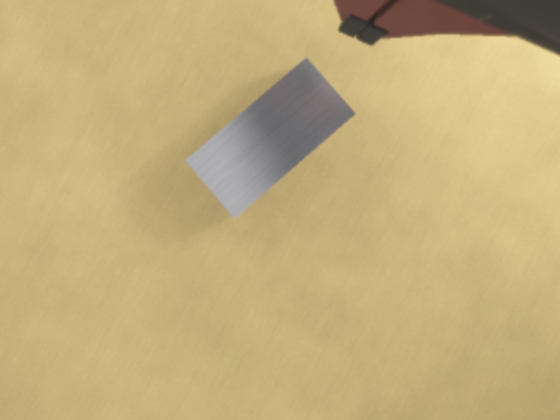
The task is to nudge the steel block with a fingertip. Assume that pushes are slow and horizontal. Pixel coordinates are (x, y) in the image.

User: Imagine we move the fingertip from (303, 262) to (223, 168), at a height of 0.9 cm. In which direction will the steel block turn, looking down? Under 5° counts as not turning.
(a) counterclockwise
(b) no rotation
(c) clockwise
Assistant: c
